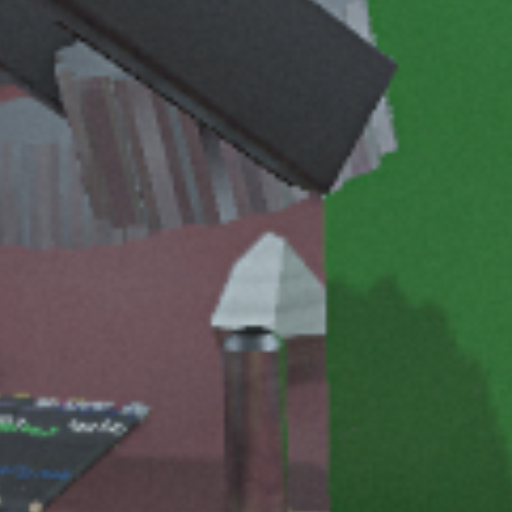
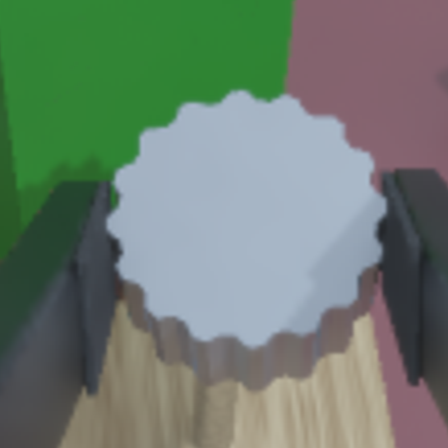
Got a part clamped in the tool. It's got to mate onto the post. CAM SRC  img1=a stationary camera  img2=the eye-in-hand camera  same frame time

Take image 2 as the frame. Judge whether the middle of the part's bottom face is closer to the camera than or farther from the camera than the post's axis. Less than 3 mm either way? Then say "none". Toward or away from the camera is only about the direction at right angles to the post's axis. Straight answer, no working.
none

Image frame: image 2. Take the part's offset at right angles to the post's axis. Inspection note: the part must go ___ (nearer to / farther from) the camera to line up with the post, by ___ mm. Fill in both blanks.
Farther from, 1.9 mm

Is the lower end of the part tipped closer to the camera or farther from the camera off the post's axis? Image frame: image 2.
farther

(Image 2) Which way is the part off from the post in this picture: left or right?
right

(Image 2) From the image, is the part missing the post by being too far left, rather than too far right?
No

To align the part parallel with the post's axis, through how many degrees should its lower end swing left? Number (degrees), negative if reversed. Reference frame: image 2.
3

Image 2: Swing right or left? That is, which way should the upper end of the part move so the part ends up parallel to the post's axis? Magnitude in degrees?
right, 3°
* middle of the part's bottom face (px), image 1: [244, 172]
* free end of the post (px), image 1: [253, 331]
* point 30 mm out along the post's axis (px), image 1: [246, 17]
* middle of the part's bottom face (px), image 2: [248, 269]
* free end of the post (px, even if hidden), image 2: [219, 330]
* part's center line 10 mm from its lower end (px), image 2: [247, 232]
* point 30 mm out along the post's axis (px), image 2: [230, 177]
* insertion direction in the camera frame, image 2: [-0.03, 0.50, 0.86]
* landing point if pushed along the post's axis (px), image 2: [241, 345]
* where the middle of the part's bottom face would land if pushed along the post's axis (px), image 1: [248, 341]

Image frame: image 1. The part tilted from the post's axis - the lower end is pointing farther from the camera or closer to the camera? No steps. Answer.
farther

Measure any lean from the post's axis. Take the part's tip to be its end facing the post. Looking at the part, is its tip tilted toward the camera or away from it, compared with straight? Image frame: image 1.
away
